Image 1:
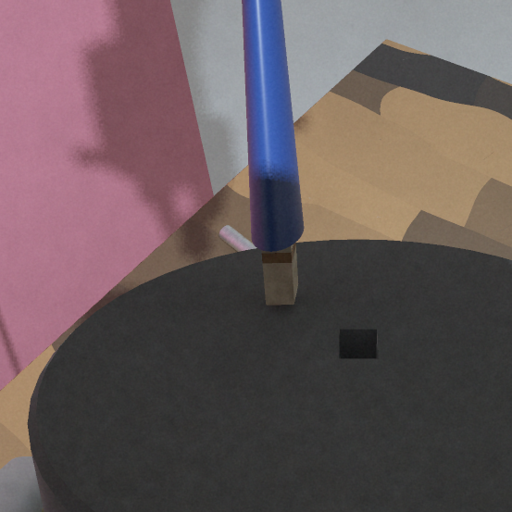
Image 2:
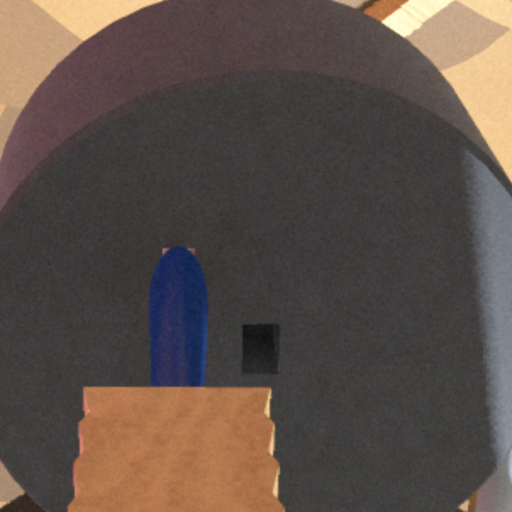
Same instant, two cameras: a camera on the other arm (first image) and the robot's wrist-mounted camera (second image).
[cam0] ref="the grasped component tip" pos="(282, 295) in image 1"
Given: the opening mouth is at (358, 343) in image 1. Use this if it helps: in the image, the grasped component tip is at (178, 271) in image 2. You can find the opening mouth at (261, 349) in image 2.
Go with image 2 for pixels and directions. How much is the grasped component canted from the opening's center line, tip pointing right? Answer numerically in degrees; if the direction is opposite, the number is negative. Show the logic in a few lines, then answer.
Tip at (178, 271)
30 mm back along its center line: (176, 488)
If it were straight, that would be at (190, 499)
The difference has a component of 12.5 px left
At about 16.59 px/mm, that's 12.5 / 16.59 = 0.8 mm
Its tail end leans asin(0.8 / 30) = 2° that way, so its tip points right
Answer: +2
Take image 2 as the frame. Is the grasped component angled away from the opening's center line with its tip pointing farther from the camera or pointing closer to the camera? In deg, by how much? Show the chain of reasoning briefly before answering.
If it were straight, the grasped component would be seen about 27° from end-on
It's seen about 26° from end-on
Its tail end leans 27 - 26 = 1° closer to the camera, so its tip points farther from the camera
Answer: farther, 1°
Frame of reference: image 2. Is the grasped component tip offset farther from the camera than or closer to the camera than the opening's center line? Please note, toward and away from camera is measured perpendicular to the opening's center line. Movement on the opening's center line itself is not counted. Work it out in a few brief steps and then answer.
Image 2: tip at (178, 271), opening at (261, 349)
Image 1: tip at (282, 295), opening at (358, 343)
Let g be the gap along the axis, d the offset away from image 2's camera, and s the offset to the right in image 2
s ≈ -6.0 mm
In image 2 it looks -7.2 mm out along the axis: 0.52 g + 0.85 d + 0.04 s = -7.2
In image 1 it looks 4.3 mm out along the axis: 0.87 g - 0.49 d + 0.05 s = 4.3
Solving: g = 0.5 mm, d = -8.5 mm
Answer: closer
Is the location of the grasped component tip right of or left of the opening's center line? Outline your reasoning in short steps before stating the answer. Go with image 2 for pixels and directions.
Tip at (178, 271), opening at (261, 349)
Gap along the axis ≈ 0.6 mm
Pushed straight in, it lands at (178, 268)
Its miss has a component of 73.3 px left
Scale that way ≈ 12.14 px/mm
Offset = 73.3 / 12.14 = 6.0 mm
Answer: left
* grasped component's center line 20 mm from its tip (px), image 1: (266, 70)
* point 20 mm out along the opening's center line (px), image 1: (358, 96)
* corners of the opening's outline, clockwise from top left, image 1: (339, 329), (376, 329), (378, 358), (338, 358)
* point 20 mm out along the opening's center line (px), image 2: (283, 494)
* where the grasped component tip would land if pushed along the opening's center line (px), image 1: (283, 301)
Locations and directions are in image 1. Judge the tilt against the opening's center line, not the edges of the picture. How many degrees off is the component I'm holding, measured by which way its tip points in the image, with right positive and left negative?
2°
